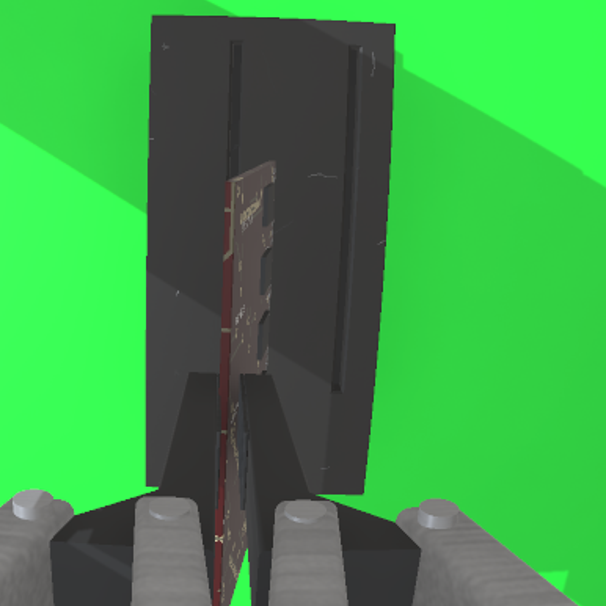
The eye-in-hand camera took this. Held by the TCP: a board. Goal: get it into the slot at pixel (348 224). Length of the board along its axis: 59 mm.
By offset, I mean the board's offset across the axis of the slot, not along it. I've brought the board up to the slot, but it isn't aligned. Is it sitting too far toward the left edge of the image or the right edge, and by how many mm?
The left edge, 20.1 mm
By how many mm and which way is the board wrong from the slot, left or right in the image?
20.1 mm left
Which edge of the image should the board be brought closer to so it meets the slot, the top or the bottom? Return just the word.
top
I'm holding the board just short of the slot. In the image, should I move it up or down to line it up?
up
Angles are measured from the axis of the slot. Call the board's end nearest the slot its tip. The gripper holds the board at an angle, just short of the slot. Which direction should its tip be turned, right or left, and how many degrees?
Left, 8 degrees
